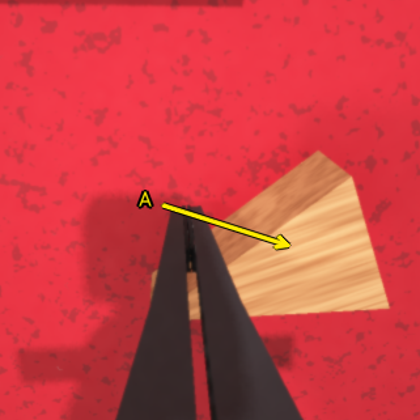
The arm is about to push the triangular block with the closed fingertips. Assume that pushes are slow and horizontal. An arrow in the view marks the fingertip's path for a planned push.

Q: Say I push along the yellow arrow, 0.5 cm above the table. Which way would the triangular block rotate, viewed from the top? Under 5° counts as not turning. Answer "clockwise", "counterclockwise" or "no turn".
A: counterclockwise
